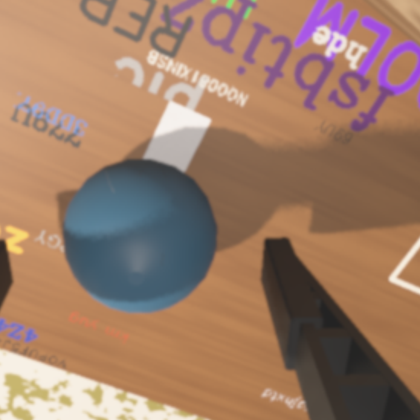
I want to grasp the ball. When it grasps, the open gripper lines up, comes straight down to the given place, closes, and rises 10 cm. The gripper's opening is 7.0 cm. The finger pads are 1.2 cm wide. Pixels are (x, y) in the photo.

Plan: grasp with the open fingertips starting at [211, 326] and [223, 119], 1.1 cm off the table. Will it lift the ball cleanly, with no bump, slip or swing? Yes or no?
No
